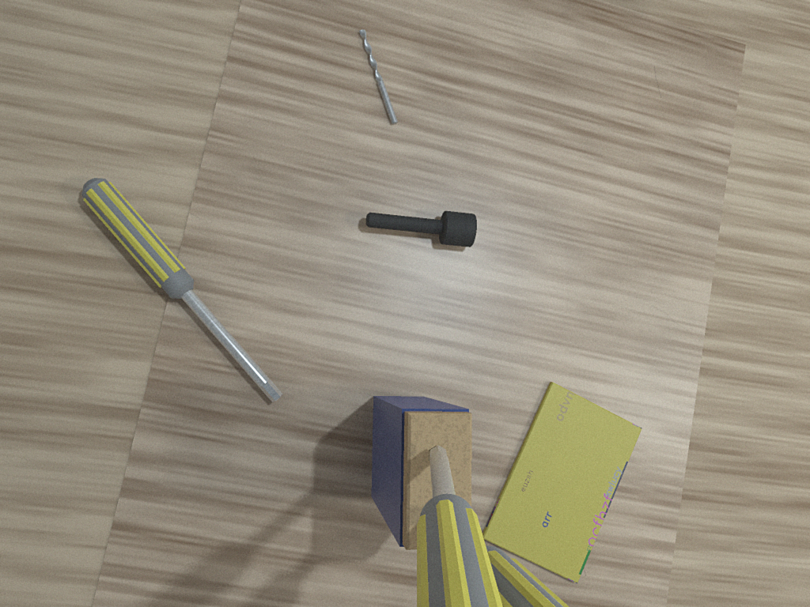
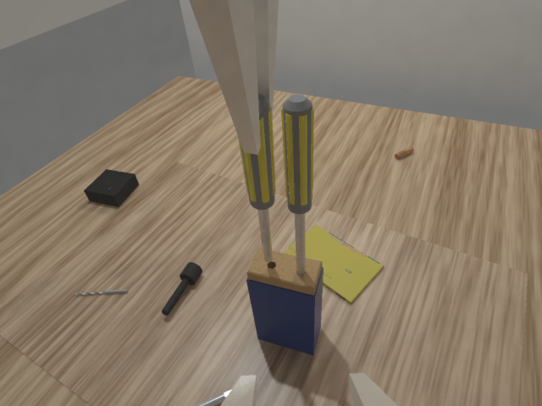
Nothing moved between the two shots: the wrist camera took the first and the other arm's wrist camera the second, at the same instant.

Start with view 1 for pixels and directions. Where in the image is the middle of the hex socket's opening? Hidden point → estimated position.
(436, 455)
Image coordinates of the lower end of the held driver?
(438, 453)
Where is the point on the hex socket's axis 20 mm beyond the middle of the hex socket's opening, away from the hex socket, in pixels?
(449, 463)
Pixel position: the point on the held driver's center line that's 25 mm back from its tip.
(440, 472)
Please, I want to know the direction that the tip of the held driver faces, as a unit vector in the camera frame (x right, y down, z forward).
[0.02, 0.00, 1.00]
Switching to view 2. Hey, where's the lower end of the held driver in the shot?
(268, 259)
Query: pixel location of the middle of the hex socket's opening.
(271, 265)
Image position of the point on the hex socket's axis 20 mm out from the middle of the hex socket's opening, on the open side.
(269, 246)
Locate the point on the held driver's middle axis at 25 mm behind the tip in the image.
(266, 241)
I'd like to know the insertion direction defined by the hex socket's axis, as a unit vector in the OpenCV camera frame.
[0.07, 0.73, 0.68]
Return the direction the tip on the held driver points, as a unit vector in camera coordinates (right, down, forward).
[0.04, 0.58, 0.81]
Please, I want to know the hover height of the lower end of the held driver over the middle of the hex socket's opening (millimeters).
8
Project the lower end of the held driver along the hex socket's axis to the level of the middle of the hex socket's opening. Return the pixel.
(269, 265)
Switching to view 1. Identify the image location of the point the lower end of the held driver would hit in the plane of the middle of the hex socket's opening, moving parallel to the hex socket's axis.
(433, 450)
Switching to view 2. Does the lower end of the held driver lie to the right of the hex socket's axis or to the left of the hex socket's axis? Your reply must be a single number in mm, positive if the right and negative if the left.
-2
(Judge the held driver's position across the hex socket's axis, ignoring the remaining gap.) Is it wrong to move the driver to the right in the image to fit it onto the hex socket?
No
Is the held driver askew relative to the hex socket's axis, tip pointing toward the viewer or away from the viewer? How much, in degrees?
12° away
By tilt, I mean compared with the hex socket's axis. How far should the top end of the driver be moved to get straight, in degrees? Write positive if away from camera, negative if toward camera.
+12°
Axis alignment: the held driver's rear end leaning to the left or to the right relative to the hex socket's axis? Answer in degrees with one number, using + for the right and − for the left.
0
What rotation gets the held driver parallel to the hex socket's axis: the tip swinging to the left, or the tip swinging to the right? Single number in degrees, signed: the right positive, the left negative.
0
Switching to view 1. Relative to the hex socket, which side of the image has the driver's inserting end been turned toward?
Right
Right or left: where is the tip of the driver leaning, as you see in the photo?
right
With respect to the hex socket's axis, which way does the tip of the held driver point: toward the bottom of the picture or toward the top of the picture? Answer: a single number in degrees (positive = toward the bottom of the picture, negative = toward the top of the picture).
-5
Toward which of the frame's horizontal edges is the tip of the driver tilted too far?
Toward the top edge
